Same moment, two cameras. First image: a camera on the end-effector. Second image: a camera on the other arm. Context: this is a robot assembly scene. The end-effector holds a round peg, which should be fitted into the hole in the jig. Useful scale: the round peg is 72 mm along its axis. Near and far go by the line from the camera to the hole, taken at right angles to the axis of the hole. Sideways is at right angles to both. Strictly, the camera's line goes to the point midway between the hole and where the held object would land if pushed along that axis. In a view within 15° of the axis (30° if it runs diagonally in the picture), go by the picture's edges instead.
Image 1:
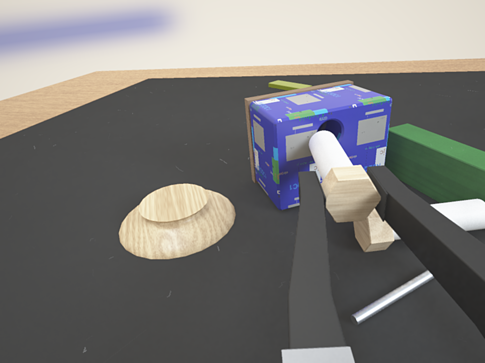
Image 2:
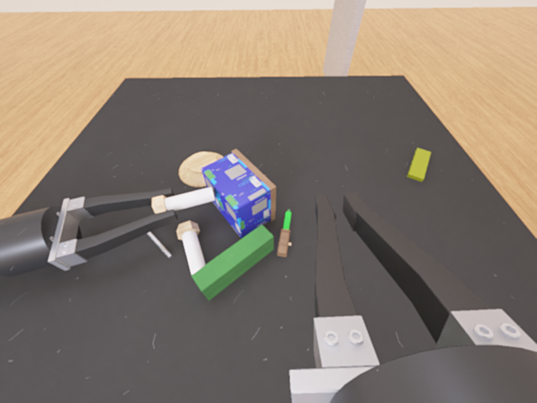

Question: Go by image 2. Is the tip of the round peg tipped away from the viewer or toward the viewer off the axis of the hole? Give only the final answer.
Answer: toward

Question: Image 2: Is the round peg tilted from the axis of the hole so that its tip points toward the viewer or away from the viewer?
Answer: toward

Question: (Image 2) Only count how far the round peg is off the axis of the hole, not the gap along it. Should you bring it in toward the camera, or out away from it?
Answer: In toward the camera

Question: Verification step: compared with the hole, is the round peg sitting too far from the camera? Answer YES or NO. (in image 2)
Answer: YES

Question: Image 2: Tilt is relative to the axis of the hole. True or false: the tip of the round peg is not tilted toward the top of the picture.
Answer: True

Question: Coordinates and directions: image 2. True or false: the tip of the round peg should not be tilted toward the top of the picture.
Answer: False
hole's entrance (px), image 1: (330, 134)
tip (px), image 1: (322, 143)
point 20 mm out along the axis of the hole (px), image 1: (346, 144)
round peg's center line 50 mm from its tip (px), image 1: (340, 179)
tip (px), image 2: (213, 193)
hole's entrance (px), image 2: (217, 193)
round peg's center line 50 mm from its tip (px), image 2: (173, 203)
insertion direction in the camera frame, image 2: [0.79, -0.48, 0.37]
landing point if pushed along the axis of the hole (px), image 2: (215, 192)
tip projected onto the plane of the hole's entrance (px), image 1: (320, 142)

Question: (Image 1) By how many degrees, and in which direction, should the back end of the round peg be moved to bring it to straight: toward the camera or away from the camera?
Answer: 14°, away from the camera

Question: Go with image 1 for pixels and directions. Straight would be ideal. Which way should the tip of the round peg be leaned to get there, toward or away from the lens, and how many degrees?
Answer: Toward the lens, 14°
